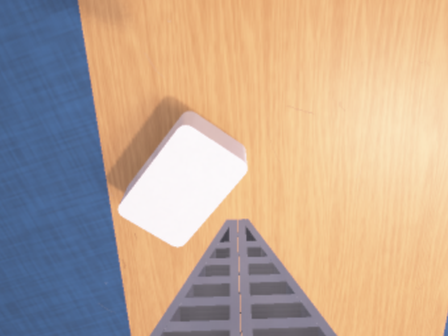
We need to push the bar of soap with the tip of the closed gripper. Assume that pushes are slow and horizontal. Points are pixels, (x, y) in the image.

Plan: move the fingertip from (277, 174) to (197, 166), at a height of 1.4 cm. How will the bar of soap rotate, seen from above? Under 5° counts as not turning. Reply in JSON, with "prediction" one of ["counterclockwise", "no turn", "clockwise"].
{"prediction": "counterclockwise"}
